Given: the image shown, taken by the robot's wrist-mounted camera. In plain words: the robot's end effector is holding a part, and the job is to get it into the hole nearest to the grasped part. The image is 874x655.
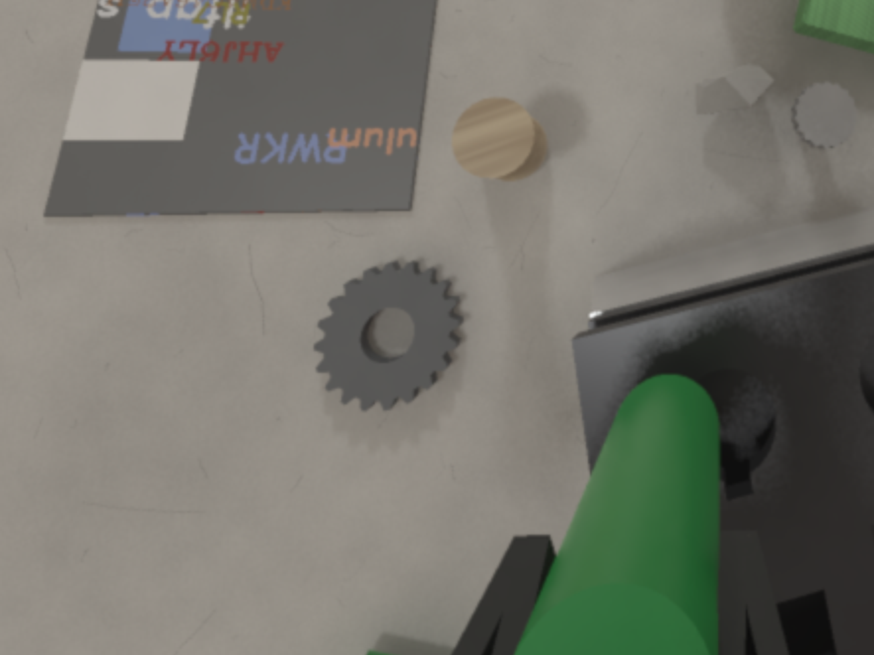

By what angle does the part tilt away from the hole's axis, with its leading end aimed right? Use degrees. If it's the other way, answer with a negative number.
-1
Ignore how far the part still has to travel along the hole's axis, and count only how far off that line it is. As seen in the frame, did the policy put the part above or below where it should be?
Above
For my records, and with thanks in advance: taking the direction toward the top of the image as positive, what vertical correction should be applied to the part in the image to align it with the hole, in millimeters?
-2 mm
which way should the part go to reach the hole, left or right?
right
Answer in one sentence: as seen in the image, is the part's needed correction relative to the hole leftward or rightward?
Its needed correction is rightward.
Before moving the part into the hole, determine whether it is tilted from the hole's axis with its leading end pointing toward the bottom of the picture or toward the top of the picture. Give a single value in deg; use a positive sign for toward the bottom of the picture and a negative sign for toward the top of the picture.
0
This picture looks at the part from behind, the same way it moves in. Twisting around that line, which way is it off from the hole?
Clockwise.
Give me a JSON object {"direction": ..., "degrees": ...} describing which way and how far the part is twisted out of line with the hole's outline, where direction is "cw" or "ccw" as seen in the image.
{"direction": "cw", "degrees": 12}
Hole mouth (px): [727, 423]
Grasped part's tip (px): [666, 433]
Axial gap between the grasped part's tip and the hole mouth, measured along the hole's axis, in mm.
Unclear when looking along the axis: probably 9 to 27 mm. A look from the side would help.
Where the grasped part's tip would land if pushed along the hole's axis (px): [671, 411]
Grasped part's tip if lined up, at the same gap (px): [726, 447]
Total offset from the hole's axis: 10 mm
